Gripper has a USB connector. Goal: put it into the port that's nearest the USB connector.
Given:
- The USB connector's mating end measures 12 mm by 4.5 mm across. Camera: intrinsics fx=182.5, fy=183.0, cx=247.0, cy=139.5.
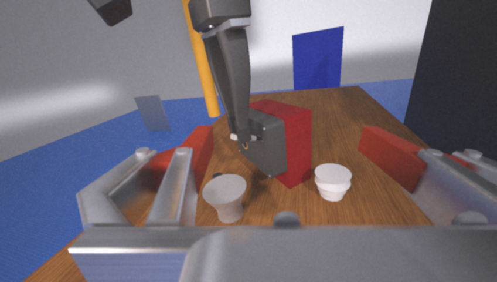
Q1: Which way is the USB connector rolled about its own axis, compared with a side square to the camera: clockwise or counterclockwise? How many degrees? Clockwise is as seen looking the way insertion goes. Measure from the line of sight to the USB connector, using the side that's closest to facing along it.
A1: Unclear from this view: somewhere between 60.0° clockwise and 2.0° clockwise. I'd look again from closer, or from another side.
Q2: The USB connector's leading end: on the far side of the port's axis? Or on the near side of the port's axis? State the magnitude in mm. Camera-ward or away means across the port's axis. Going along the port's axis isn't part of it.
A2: Can't tell exactly from this view: somewhere between 2.0 mm to the near side and 12.0 mm to the far side. I'd look again from closer, or from another side.
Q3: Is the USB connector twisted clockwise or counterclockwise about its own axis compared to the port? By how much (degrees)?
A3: Hard to tell from this view: probably between 12.0° clockwise and 45.0° counterclockwise. I'd look again from closer, or from another side.
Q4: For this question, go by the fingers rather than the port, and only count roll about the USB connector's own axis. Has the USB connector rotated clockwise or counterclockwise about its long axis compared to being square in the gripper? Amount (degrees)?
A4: Unclear from this view: somewhere between 27.0° clockwise and 31.0° counterclockwise. A closer look or another angle would help.
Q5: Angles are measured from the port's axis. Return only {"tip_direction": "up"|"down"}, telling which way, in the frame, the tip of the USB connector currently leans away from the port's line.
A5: {"tip_direction": "down"}
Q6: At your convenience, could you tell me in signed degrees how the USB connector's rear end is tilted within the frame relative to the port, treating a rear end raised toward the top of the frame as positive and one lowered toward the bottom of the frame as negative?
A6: +15.0°
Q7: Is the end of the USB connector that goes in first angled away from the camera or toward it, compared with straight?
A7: away
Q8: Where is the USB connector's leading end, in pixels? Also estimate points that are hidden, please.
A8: (258, 138)
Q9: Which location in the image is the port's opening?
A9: (260, 138)
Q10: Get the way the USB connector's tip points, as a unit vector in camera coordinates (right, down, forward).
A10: [0.72, 0.02, 0.69]
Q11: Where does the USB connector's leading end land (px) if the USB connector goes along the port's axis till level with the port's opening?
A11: (260, 137)
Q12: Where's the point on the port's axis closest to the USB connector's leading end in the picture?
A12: (259, 138)
